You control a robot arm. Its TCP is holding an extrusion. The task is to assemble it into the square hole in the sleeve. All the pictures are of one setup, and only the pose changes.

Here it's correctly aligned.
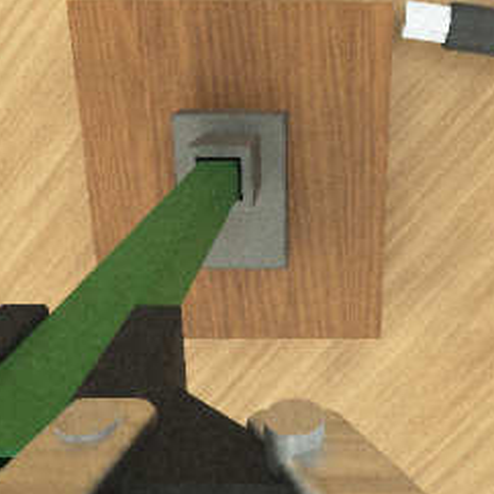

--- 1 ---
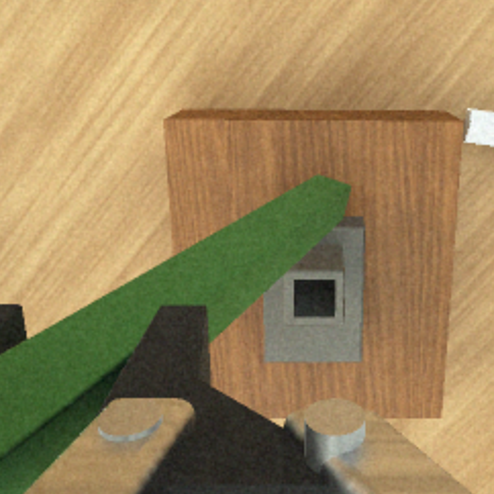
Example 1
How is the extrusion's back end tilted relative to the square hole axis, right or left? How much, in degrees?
Left, 17°

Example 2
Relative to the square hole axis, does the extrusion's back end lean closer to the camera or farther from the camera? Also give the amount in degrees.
Closer, 3°

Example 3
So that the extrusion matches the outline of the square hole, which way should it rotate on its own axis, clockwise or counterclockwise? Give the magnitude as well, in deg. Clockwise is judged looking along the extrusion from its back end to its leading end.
Counterclockwise, 14°

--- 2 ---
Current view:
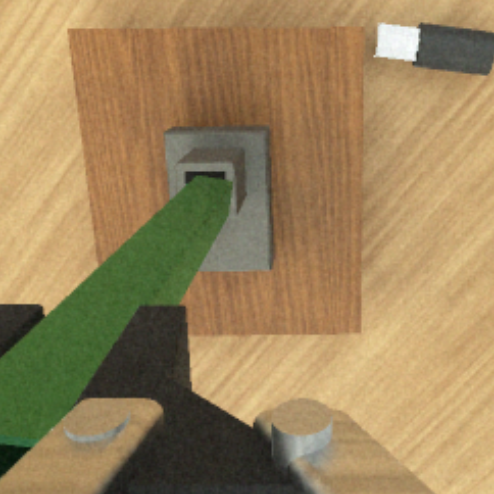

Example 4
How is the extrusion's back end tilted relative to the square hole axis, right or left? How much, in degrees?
Right, 1°

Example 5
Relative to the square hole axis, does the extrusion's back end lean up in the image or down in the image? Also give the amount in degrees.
Up, 3°

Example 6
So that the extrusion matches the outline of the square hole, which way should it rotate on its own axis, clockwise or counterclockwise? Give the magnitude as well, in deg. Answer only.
Counterclockwise, 10°
